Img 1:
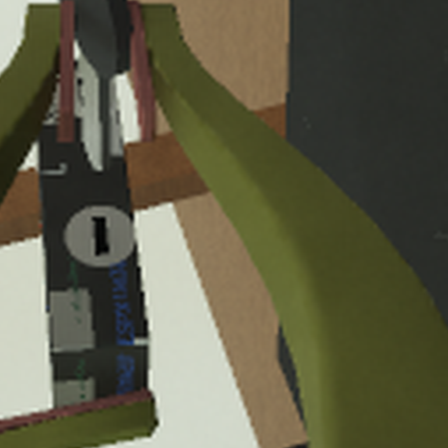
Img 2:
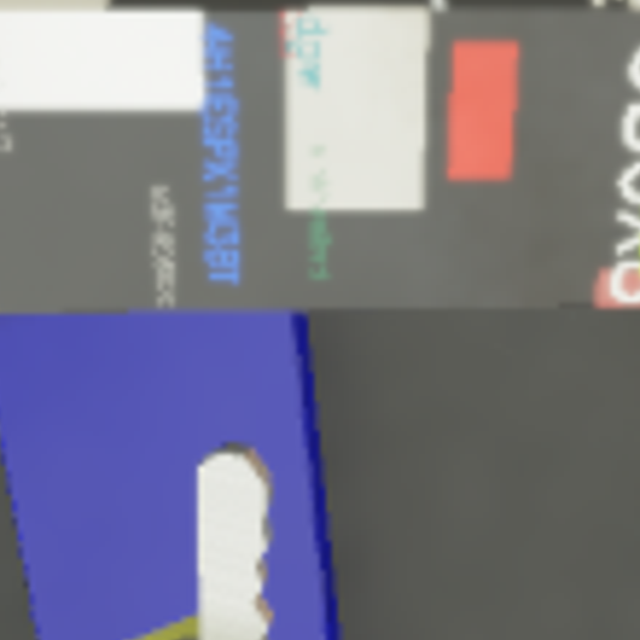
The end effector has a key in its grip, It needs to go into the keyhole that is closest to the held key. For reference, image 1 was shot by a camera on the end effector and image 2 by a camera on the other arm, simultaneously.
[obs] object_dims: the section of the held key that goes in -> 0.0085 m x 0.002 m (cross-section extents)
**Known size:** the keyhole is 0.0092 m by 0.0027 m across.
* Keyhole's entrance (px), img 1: (100, 235)
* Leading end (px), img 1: (96, 162)
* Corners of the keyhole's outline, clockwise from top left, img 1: (92, 217), (105, 216), (109, 254), (96, 255)
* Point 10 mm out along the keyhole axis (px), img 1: (101, 205)
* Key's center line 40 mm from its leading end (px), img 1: (90, 8)
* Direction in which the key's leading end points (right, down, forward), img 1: [0.02, 0.71, 0.70]
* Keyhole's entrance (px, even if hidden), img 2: (255, 239)
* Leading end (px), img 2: (237, 449)
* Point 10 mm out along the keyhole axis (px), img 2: (257, 318)
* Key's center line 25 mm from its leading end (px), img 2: (238, 621)
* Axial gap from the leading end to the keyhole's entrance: 26.9 mm
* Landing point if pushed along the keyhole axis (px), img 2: (230, 246)
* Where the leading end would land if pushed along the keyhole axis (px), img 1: (96, 246)

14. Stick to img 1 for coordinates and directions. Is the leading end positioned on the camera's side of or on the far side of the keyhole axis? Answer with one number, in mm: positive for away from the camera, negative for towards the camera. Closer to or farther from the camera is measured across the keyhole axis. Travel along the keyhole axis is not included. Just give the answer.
-2.6

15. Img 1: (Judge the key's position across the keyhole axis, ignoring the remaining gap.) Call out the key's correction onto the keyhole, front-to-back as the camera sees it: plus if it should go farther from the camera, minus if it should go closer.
+2.6 mm

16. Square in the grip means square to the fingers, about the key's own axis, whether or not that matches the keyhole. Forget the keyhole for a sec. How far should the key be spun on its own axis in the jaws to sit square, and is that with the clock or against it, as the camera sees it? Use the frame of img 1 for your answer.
25 degrees with the clock

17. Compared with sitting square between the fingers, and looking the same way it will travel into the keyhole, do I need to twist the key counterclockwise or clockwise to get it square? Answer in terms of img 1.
clockwise

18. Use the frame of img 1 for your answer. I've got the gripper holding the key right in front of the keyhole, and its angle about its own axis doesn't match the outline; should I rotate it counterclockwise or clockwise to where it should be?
Rotate it 21° clockwise.

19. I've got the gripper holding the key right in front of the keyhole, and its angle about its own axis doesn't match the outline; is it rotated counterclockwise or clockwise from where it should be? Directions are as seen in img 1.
It's rotated 21° counterclockwise from where it should be.

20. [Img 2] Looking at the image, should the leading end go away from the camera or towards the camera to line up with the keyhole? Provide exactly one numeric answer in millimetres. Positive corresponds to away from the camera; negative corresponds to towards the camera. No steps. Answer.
+1.0
